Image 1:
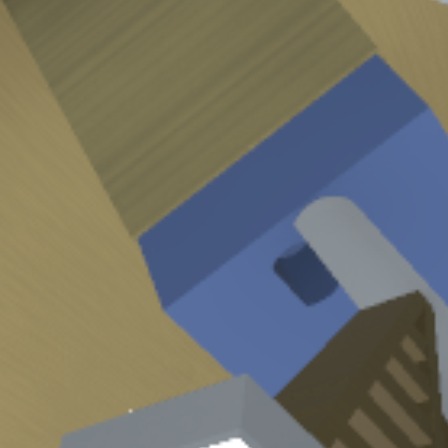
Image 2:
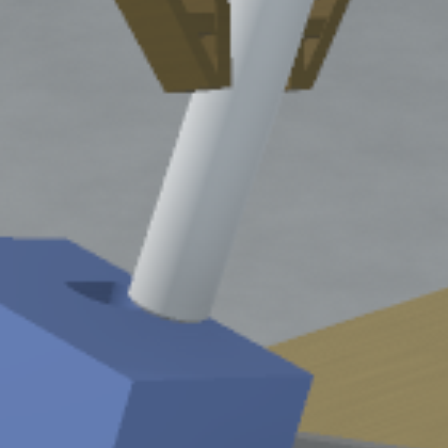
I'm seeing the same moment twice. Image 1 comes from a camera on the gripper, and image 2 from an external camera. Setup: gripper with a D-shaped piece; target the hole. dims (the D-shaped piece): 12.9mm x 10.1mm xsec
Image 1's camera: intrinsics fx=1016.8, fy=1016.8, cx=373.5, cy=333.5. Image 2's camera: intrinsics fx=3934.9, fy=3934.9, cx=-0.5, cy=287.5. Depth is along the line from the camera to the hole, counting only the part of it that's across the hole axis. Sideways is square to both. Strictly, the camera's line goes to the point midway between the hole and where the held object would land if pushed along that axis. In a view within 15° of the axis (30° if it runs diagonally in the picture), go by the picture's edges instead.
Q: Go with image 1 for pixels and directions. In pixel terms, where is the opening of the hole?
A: [307, 273]
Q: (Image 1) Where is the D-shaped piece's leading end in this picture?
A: [325, 229]
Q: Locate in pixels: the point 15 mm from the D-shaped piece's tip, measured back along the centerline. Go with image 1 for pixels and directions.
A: [362, 274]
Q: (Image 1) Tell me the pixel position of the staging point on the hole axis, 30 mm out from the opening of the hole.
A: [368, 378]
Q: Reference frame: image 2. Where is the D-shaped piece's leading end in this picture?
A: [167, 306]
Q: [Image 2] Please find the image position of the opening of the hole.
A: [107, 291]
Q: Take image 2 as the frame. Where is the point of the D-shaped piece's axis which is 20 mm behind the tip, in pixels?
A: [206, 185]
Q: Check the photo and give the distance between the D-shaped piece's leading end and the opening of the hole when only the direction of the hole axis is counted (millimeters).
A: 1
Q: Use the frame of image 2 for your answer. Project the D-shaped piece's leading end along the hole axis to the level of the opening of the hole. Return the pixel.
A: [166, 309]
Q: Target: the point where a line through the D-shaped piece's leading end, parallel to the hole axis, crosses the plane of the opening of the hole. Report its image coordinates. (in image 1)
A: [324, 227]
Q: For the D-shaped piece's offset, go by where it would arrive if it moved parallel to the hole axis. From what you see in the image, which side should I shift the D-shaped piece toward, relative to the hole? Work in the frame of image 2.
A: The left
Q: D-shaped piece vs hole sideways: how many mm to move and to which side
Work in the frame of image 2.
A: 9 mm, left
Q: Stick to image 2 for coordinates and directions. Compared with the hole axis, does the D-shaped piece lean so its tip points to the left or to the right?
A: left
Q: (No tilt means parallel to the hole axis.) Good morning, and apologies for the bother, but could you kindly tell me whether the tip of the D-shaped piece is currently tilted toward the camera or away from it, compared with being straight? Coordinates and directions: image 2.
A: Away
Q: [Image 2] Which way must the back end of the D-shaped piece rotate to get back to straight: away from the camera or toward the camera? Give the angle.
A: Away from the camera, 4°
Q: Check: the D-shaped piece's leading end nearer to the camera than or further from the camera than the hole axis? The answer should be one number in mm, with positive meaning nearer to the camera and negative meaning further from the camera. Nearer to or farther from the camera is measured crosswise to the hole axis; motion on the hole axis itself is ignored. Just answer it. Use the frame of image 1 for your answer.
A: 6
